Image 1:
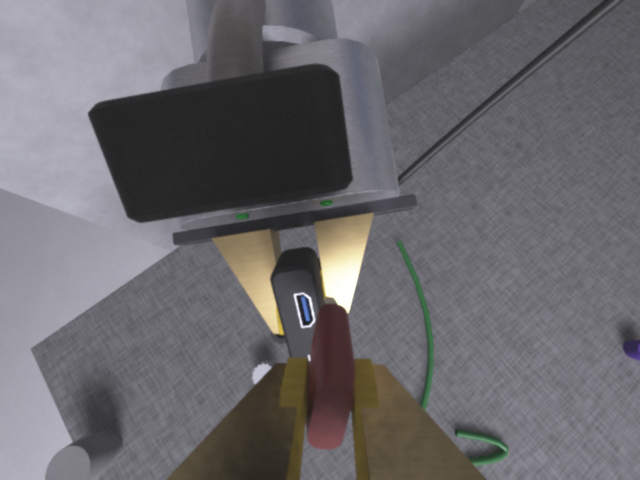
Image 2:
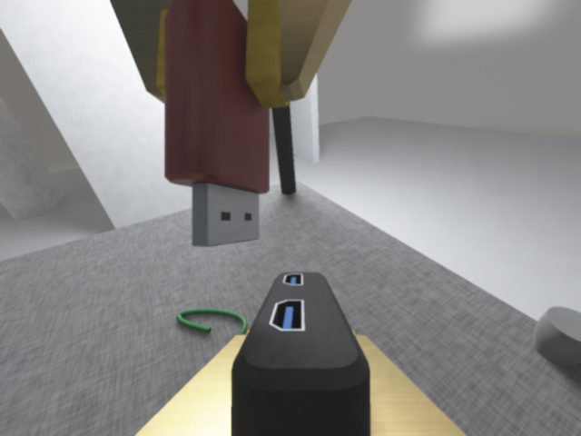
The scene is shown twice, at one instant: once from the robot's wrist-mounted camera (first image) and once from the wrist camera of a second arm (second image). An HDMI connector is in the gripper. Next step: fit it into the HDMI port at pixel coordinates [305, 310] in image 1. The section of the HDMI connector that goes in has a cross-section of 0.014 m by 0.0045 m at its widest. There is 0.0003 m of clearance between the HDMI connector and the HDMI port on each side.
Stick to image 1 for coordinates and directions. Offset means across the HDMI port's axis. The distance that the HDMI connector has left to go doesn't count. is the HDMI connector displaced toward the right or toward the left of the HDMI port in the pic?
toward the right

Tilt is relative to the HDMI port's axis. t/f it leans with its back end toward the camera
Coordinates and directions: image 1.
true

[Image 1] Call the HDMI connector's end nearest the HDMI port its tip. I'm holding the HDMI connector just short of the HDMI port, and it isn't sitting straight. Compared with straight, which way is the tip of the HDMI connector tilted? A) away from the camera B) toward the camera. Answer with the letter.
A

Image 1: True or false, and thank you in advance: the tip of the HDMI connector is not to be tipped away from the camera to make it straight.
True

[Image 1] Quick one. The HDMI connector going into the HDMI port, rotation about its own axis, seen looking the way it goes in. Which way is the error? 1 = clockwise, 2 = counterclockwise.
1

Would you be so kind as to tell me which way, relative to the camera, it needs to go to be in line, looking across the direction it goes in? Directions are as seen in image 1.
Away from the camera

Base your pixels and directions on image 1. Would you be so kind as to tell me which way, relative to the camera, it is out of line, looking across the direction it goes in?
Toward the camera
